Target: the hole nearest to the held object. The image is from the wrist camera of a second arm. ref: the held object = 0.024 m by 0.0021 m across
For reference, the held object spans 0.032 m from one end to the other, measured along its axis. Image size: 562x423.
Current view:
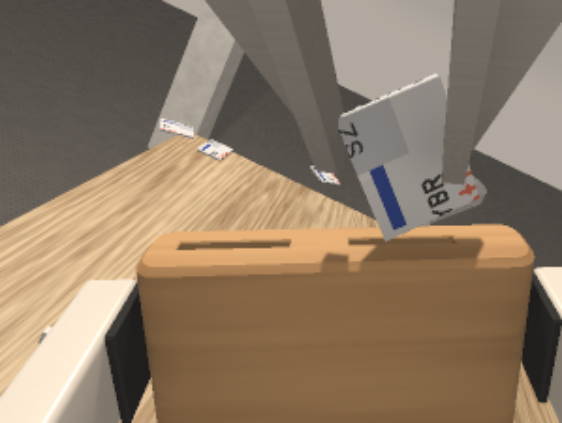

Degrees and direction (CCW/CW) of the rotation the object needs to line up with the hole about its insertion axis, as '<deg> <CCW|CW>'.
8.6 CW
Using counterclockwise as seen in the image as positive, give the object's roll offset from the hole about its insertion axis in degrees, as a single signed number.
8.6
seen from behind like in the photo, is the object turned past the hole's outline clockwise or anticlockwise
anticlockwise
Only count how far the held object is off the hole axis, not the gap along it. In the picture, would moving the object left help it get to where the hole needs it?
Yes
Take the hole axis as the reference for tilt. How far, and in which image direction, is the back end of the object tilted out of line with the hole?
20.1° to the left
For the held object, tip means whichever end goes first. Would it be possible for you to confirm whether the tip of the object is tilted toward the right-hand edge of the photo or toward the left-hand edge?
It is tilted toward the right-hand edge.
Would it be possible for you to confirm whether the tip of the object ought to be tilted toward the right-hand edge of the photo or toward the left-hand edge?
It ought to be tilted toward the left-hand edge.
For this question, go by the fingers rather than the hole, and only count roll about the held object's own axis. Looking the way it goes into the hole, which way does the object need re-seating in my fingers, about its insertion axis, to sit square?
Clockwise
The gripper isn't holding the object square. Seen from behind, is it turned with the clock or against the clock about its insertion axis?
It's turned against the clock.
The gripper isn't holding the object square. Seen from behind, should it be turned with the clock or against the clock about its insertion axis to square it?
It should be turned with the clock.
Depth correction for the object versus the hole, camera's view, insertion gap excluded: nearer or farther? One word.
nearer
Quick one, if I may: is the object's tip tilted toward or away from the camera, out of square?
Away
